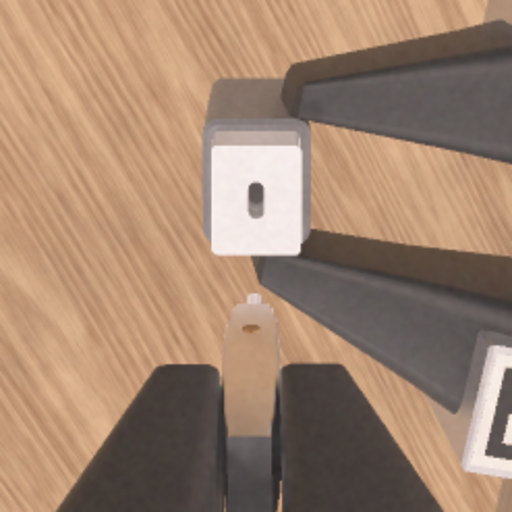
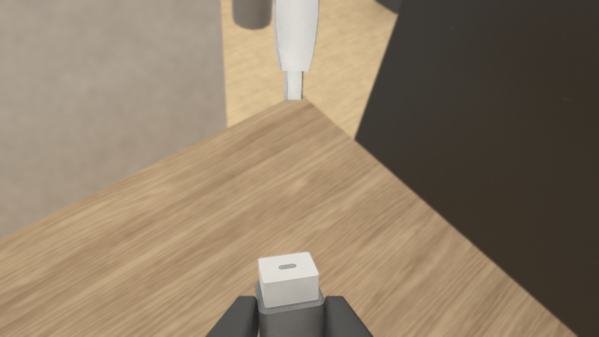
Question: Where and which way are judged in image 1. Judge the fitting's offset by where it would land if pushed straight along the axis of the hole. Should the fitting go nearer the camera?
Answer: No
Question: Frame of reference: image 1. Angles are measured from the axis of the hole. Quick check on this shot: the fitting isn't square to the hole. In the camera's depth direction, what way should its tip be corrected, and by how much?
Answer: Toward the camera, 3°
